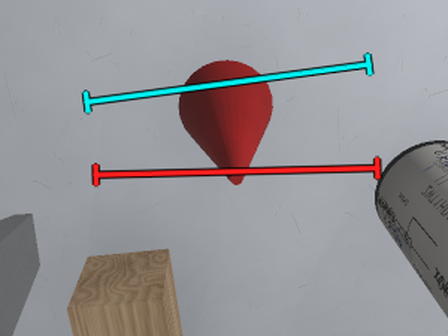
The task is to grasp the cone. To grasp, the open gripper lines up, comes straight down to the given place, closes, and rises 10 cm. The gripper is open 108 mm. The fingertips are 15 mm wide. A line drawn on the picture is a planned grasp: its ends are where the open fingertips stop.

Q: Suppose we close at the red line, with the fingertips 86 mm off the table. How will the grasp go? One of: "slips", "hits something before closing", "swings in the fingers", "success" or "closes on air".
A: success
